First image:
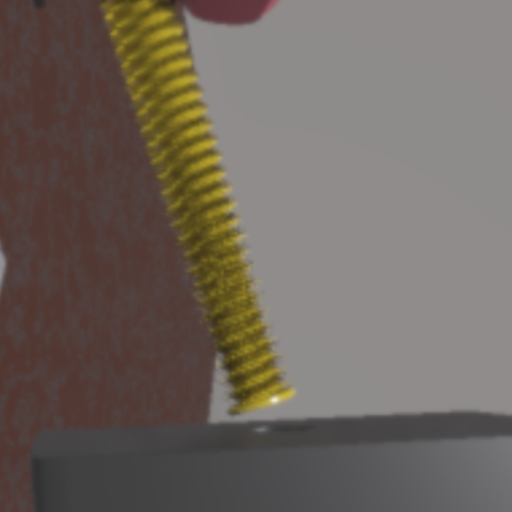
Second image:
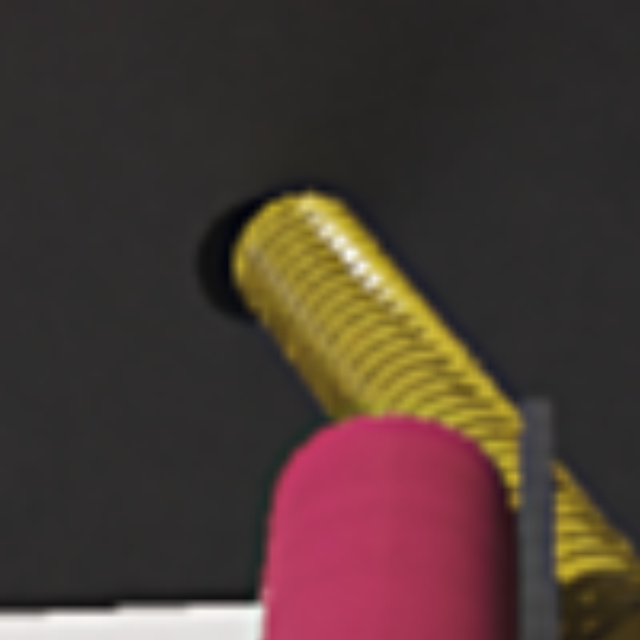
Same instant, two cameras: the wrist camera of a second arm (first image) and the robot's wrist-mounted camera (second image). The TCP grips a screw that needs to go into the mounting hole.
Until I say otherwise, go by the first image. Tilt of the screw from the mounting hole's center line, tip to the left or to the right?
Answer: right
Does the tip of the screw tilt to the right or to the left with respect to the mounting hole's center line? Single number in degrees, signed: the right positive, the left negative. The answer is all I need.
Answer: 15
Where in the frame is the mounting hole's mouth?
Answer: x=275, y=429
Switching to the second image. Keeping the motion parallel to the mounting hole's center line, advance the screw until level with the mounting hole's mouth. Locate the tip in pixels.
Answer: x=296, y=235
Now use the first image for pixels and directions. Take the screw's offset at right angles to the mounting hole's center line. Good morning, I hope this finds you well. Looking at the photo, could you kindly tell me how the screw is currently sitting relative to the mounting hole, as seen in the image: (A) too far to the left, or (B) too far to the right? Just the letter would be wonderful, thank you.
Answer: A
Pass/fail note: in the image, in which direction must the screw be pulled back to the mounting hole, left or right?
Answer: Right
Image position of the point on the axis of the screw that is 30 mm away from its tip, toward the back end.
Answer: x=148, y=38
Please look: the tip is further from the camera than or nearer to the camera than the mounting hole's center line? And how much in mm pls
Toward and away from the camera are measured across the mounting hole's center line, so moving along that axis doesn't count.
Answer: nearer, 1.5 mm
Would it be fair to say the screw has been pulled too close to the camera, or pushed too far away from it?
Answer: pulled
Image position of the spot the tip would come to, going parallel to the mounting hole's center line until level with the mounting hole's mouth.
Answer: x=263, y=430
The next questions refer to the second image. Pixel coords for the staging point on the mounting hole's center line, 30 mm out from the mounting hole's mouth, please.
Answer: x=316, y=624
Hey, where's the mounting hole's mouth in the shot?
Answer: x=269, y=263
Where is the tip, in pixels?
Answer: x=299, y=255
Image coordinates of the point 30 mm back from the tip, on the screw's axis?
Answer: x=570, y=606
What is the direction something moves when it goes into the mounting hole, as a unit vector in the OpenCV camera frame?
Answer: [-0.09, -0.41, 0.91]
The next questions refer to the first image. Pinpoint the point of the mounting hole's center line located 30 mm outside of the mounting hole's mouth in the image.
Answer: x=261, y=51
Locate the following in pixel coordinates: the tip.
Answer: x=262, y=405
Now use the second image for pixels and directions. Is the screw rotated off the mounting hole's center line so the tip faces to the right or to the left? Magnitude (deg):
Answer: left, 15°
